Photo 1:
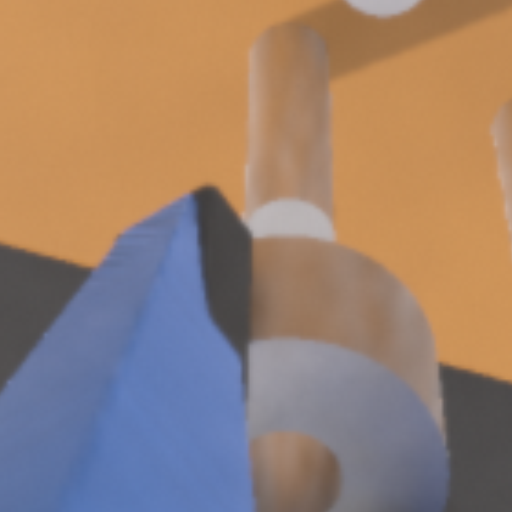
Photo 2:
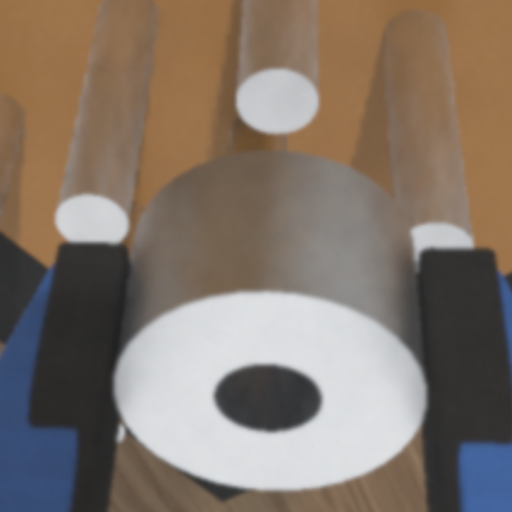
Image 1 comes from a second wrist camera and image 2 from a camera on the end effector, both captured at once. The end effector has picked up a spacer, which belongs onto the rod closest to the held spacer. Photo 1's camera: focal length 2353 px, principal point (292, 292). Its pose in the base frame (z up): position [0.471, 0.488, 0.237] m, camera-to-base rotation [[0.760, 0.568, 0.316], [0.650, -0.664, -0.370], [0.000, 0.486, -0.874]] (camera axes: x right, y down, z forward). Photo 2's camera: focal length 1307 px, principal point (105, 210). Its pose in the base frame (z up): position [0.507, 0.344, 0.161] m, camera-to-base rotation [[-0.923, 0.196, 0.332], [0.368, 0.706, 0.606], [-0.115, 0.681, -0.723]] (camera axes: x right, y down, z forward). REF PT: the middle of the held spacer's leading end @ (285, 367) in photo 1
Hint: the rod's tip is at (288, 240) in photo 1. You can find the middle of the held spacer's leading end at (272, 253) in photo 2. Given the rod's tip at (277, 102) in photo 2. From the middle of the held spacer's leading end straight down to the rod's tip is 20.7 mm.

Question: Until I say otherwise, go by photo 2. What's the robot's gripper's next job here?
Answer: It's lined up and straight, so guide it straight on.
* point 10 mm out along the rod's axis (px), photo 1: (288, 298)
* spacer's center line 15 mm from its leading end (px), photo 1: (285, 476)
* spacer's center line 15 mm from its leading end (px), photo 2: (267, 393)
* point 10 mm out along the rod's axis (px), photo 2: (274, 171)
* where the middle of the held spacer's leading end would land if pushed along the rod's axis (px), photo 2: (277, 100)
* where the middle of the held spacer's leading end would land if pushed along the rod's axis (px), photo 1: (286, 241)
